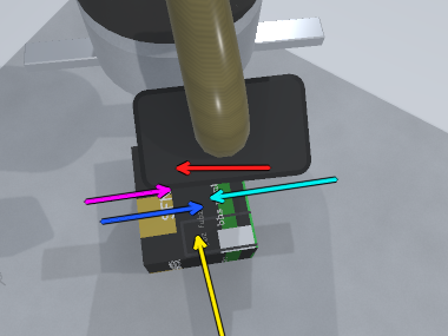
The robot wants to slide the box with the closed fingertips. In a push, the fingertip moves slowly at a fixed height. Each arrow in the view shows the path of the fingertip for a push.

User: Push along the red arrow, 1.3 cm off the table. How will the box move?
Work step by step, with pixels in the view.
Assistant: The push goes from [268, 167] to [178, 168].
In the view, it goes mostly left.
The center of mass is at [192, 202].
The push's line passes above the center of mass.
Pushing left, above the center of mass, turns it counterclockwise.
Answer: It slides, and turns counterclockwise by about 35° (seen from above).
